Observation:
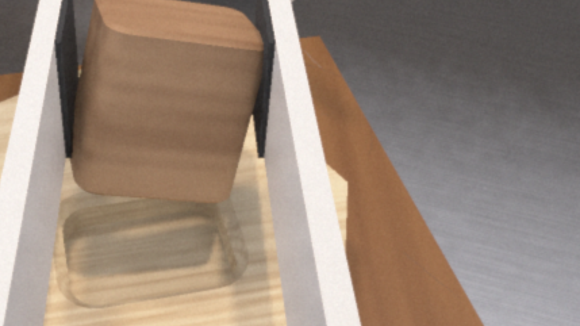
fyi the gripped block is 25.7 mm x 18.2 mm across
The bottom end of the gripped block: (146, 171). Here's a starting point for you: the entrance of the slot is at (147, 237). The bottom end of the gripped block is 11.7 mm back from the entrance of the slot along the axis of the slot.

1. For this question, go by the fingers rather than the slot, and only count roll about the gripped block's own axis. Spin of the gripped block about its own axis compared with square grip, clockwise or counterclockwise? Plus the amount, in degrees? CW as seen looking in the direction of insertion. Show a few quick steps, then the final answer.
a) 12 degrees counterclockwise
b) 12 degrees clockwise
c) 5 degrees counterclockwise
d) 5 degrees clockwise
Across its lower end, its midline runs from (73, 165) to (215, 177)
Square in the fingers, that would run from (73, 157) to (218, 185)
So it's rolled about 12° counterclockwise
Answer: a
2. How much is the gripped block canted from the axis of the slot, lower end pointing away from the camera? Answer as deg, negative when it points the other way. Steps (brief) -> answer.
If it were straight, the gripped block would be seen about 43° from end-on
It's seen about 62° from end-on
Its back end leans 62 - 43 = 19° away from the camera, so its lower end points toward the camera
Answer: -19
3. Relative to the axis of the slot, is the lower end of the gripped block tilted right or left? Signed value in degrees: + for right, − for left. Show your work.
Lower end at (146, 171)
20 mm back along its center line: (171, 60)
If it were straight, that would be at (145, 79)
The difference has a component of 27.2 px right
At about 6.52 px/mm, that's 27.2 / 6.52 = 4.2 mm
Its back end leans asin(4.2 / 20) = 12° that way, so its lower end points left
Answer: -12
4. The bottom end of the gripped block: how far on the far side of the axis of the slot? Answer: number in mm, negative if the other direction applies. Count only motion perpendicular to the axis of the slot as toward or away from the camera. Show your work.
Lower end at (146, 171), slot at (147, 237)
Gap along the axis ≈ 11.7 mm
Pushed straight in, it lands at (146, 218)
Its miss has a component of 19.3 px away from the camera
Scale that way ≈ 4.61 px/mm
Offset = 19.3 / 4.61 = 4.2 mm
Answer: +4.2
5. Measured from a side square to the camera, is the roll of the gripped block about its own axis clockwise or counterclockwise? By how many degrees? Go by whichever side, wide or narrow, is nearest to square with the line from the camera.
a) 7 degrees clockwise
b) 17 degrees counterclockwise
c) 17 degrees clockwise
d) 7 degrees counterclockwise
b
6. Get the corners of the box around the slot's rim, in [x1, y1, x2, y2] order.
[58, 180, 243, 302]
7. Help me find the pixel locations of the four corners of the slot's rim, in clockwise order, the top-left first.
(58, 203), (213, 180), (243, 273), (71, 302)
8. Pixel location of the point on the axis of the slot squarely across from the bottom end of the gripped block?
(147, 190)
